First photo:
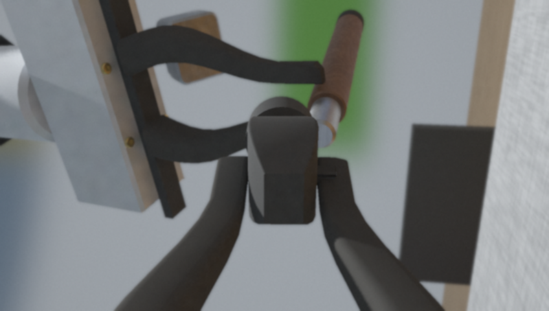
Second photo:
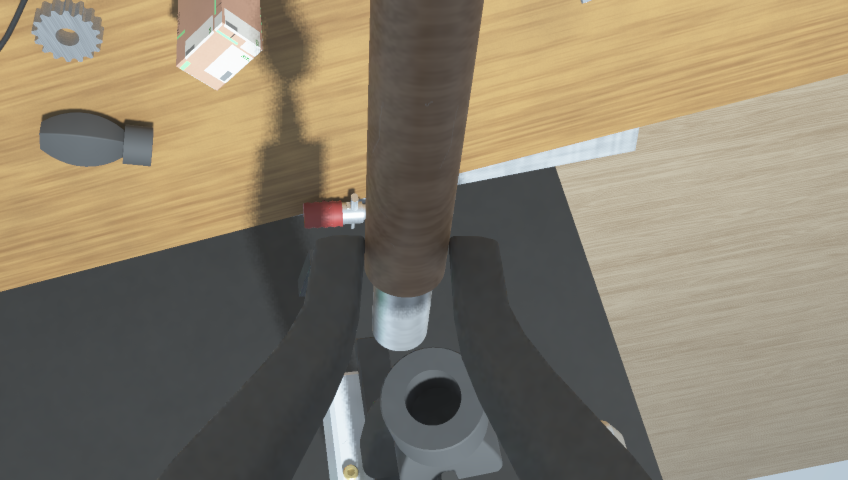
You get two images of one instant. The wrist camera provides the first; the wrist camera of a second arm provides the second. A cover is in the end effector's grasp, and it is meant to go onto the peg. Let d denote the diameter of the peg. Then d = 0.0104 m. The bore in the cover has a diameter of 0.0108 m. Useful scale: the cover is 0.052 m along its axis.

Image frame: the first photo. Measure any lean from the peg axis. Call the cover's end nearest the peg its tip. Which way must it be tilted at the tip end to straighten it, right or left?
right
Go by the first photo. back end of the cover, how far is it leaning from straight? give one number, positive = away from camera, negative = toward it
-15°
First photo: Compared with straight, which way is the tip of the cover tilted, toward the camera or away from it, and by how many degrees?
Away from the camera, 15°
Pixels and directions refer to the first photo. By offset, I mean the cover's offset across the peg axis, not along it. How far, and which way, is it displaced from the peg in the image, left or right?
12 mm left
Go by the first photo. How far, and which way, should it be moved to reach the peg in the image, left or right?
12 mm right
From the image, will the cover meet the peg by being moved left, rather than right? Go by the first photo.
No
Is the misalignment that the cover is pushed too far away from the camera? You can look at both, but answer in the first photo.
No
